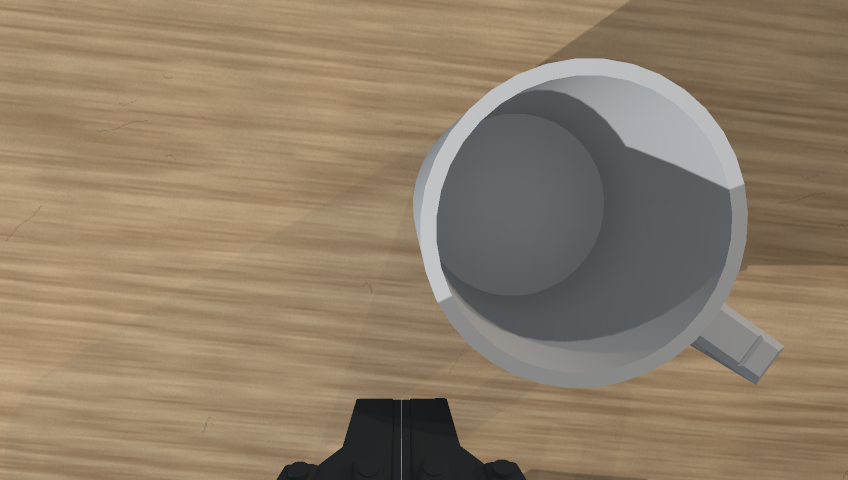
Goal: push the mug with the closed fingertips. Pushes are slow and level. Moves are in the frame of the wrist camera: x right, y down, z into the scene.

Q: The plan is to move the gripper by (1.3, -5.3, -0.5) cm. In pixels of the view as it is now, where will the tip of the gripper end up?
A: (451, 230)

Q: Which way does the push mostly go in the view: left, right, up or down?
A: up

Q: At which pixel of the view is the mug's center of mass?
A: (551, 224)

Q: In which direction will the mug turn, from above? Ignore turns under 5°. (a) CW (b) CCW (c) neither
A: a
